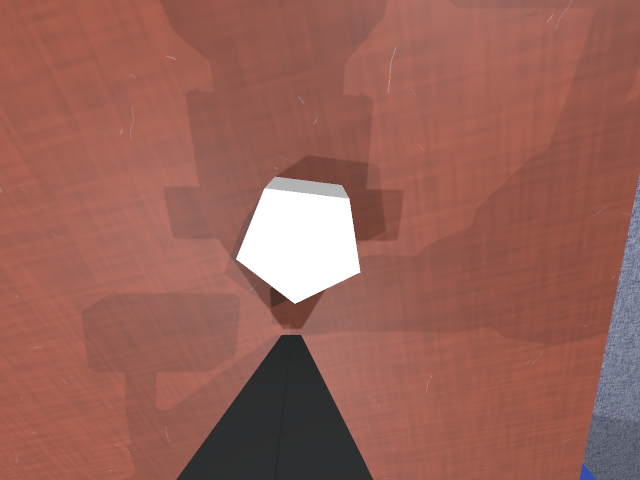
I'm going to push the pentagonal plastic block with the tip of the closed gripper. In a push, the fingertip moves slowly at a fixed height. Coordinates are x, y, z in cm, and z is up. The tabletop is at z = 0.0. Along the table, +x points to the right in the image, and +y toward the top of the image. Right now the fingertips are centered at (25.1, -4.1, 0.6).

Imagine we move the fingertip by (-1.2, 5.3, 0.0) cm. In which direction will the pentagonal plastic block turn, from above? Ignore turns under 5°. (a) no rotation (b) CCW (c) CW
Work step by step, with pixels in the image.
The push goes from (291, 339) to (258, 243).
In the image, it goes mostly up.
The center of mass is at (302, 234). Projected to the push's height, it's at (303, 229).
The push's line passes left of the center of mass.
Pushing up, left of the center of mass, turns it clockwise.
Answer: c
